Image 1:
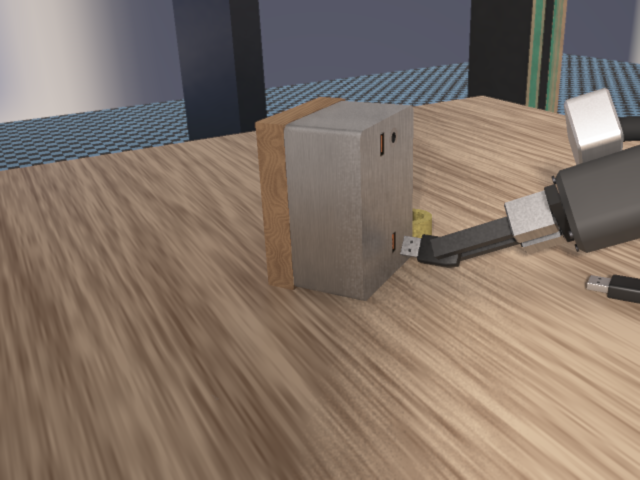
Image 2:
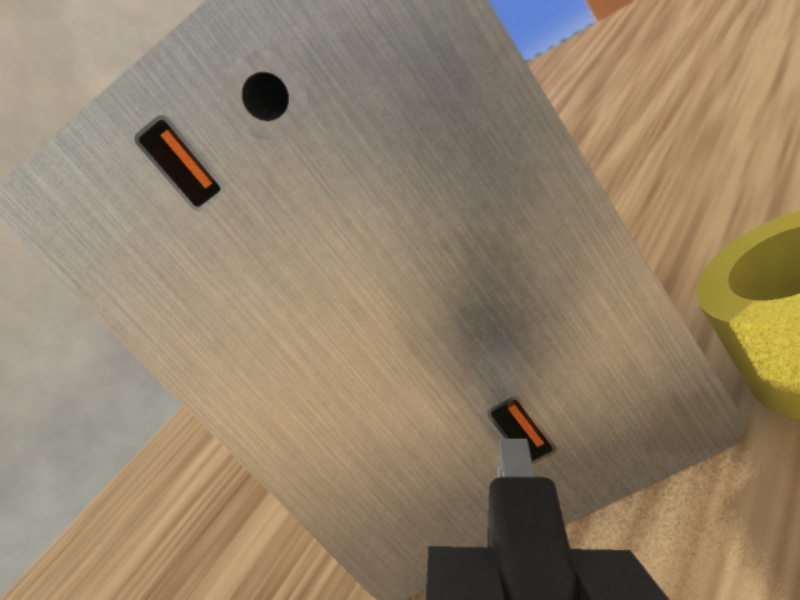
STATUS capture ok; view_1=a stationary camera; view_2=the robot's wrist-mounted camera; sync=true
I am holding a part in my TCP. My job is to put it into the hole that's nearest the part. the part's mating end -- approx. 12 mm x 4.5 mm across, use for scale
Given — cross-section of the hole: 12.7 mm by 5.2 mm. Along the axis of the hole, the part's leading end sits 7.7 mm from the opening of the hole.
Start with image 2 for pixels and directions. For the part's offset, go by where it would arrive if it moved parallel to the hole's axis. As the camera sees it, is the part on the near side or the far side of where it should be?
the far side
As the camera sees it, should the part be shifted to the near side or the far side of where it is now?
the near side
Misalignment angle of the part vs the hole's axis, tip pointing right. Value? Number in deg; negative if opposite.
0
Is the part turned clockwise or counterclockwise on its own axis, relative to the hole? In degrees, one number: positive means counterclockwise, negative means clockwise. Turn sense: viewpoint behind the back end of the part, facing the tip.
-34
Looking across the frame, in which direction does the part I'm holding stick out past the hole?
To the left.
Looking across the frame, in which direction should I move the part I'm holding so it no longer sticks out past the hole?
To the right.
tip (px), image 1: (403,245)
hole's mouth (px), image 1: (393,242)
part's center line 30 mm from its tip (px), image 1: (449,253)
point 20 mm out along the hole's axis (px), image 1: (423,247)
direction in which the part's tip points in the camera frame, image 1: [-0.88, -0.15, 0.46]
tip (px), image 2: (511,467)
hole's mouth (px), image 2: (522,431)
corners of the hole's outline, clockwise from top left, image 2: (489,412), (515,398), (554,449), (528,463)
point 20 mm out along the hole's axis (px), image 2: (537,515)
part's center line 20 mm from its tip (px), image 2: (526,564)
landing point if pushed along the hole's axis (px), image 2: (507,438)
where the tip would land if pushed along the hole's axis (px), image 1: (391,243)
